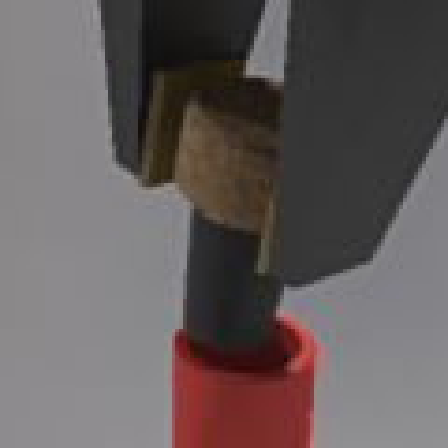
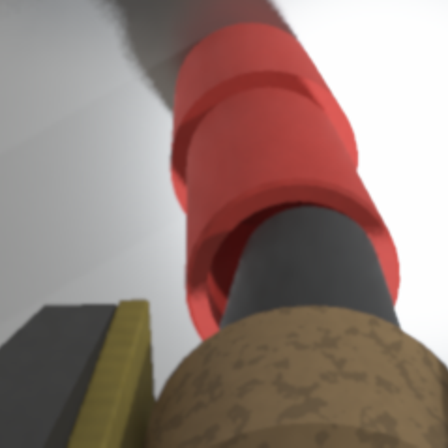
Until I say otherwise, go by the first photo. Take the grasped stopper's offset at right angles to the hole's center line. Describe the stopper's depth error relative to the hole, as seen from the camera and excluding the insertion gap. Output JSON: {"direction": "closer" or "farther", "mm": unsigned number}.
{"direction": "closer", "mm": 1.2}
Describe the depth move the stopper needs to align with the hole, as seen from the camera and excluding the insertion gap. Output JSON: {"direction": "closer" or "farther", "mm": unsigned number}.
{"direction": "farther", "mm": 1.2}
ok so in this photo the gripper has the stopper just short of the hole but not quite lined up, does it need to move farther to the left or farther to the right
farther to the right
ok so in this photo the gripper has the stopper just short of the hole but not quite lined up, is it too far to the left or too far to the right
too far to the left
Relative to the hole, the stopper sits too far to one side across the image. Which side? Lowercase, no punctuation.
left
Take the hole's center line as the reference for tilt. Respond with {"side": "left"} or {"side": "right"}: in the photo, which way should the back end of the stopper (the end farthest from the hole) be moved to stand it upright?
{"side": "left"}
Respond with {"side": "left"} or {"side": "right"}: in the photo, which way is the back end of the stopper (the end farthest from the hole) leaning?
{"side": "right"}
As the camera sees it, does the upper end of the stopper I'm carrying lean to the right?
Yes
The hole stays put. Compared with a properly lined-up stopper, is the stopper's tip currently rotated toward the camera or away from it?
The tip is rotated 2° away from the camera.
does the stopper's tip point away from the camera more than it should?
yes
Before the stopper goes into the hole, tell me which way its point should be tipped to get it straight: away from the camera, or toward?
Toward
